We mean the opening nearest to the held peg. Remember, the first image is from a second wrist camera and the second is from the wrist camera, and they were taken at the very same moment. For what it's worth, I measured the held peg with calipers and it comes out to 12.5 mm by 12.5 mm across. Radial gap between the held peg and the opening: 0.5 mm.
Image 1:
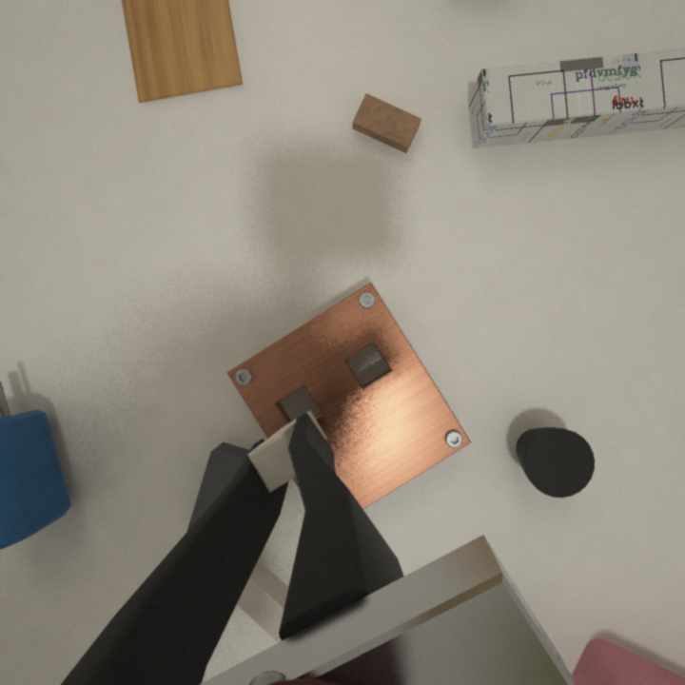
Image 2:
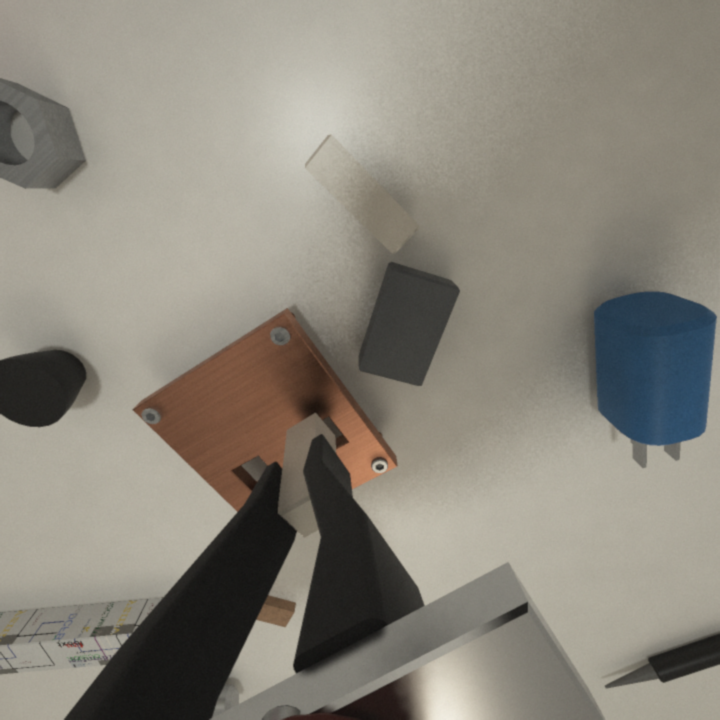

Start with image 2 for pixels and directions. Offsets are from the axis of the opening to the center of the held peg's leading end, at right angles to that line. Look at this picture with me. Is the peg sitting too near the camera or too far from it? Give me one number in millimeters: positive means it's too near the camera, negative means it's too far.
+6.9 mm

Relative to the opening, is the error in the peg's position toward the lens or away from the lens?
Toward the lens

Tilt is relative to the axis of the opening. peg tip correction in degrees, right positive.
5

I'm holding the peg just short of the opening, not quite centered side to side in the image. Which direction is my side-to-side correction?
Rightward.

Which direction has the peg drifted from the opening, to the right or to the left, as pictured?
It has drifted to the left.
